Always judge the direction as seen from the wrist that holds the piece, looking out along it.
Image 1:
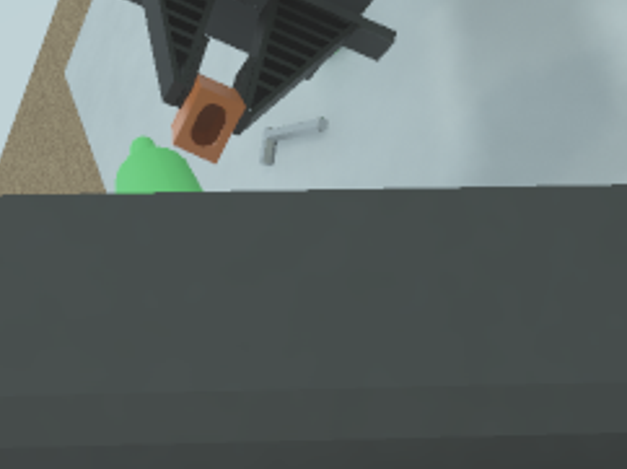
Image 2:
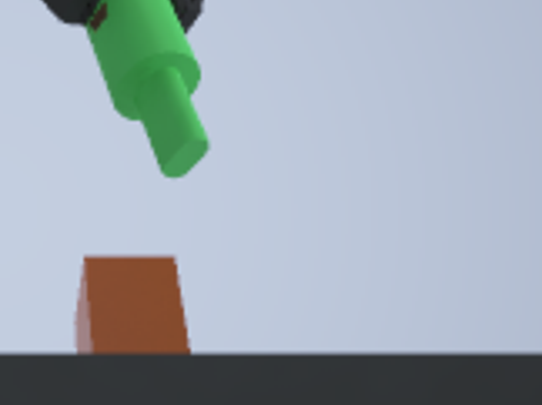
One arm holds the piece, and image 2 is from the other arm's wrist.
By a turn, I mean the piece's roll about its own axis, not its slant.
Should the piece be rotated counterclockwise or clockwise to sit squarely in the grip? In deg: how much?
3 degrees clockwise

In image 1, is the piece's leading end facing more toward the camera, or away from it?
away
